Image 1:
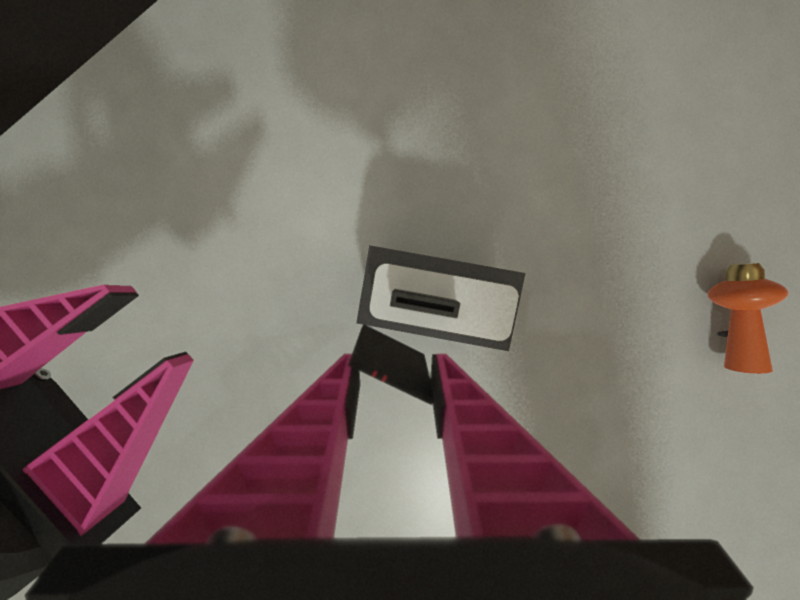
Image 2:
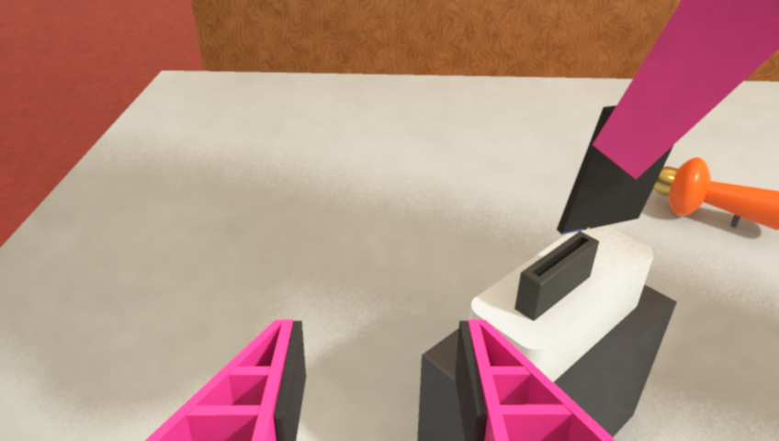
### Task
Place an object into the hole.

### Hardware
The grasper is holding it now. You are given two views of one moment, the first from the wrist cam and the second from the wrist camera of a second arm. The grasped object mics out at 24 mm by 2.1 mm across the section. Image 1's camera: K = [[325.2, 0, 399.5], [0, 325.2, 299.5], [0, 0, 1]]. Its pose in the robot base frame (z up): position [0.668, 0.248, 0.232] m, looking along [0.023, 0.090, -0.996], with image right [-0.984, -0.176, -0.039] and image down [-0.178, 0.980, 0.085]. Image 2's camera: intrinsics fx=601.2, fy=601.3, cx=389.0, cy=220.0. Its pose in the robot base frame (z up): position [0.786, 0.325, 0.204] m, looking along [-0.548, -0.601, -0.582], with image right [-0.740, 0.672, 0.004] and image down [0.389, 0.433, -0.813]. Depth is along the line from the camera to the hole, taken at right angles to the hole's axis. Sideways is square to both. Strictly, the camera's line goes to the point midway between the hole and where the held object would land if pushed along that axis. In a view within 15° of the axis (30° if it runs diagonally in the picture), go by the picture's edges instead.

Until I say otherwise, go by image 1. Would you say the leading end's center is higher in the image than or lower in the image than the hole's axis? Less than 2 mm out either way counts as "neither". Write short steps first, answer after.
Leading end at [393, 341], hole at [425, 304]
Gap along the axis ≈ 22.5 mm
Pushed straight in, it lands at [396, 329]
Its miss has a component of 25.6 px toward the bottom of the picture
Scale that way ≈ 2.38 px/mm
Offset = 25.6 / 2.38 = 10.8 mm
=> lower
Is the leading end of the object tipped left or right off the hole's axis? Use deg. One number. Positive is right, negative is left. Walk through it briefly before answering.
Leading end at [393, 341]
30 mm back along its center line: [392, 379]
If it were straight, that would be at [385, 365]
The difference has a component of 6.0 px right
At about 3.85 px/mm, that's 6.0 / 3.85 = 1.6 mm
Its back end leans asin(1.6 / 30) = 3° that way, so its leading end points left
=> -3
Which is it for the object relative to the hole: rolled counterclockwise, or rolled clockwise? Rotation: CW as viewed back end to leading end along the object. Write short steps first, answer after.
Across its leading end, its midline runs from [362, 326] to [423, 356]
Matched to the hole, that would run from [359, 335] to [426, 346]
So it's rolled about 18° clockwise
=> clockwise
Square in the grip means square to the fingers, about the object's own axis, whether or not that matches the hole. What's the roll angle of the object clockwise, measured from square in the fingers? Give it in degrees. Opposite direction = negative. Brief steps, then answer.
Across its leading end, its midline runs from [362, 326] to [423, 356]
Square in the fingers, that would run from [358, 341] to [427, 341]
So it's rolled about 27° clockwise
=> 27
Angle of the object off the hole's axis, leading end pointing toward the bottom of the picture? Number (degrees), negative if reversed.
-7
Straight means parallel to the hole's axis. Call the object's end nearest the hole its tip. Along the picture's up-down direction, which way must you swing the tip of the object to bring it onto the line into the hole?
Downward
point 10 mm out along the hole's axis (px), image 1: [425, 307]
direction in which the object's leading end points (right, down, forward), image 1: [-0.01, -0.20, 0.98]
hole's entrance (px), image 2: [561, 255]
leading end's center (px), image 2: [598, 224]
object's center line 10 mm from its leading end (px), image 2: [613, 190]
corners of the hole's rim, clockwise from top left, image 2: [531, 272], [582, 236], [589, 240], [539, 276]
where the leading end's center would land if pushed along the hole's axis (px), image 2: [580, 294]
